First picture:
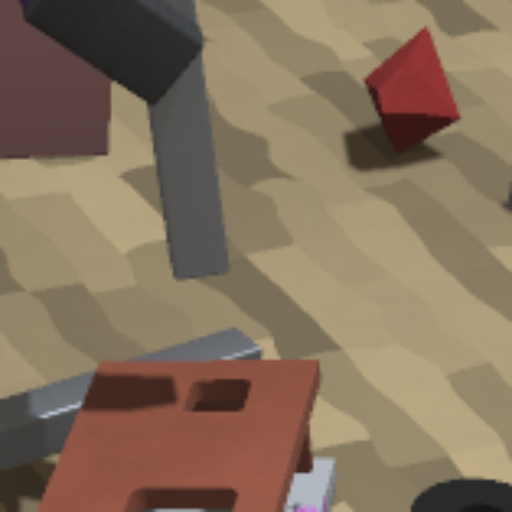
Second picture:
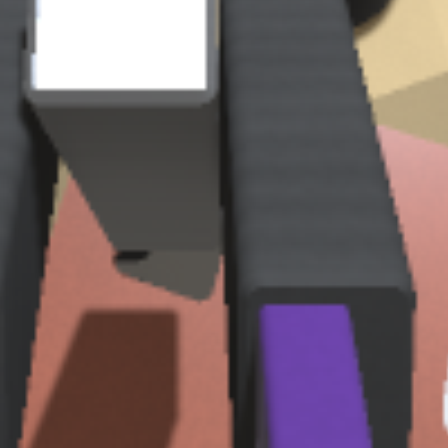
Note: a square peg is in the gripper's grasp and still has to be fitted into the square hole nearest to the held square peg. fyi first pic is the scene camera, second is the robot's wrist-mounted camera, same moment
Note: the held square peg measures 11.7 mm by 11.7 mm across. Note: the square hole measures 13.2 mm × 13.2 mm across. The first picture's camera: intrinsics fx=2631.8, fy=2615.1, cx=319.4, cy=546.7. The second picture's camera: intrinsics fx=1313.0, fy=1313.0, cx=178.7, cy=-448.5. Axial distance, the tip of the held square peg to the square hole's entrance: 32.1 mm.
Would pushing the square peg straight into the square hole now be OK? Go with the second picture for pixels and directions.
Not yet. Turn the square peg 17° clockwise, as seen from its rear end. Then push it straight in.
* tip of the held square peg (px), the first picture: [199, 265]
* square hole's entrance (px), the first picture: [217, 395]
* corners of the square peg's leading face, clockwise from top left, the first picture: [172, 258], [221, 250], [227, 273], [177, 280]
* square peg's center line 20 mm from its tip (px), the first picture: [187, 179]
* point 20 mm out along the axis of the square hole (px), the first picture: [206, 315]
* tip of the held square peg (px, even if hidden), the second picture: [166, 189]
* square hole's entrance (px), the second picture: [174, 231]
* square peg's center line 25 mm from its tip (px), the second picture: [155, 145]
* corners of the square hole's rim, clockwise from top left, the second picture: [141, 160], [238, 193], [209, 306], [108, 270]
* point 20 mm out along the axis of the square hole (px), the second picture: [168, 207]
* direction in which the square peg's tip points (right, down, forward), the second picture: [0.03, 0.56, 0.83]
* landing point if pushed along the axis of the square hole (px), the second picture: [176, 231]
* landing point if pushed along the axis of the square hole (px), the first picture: [217, 396]
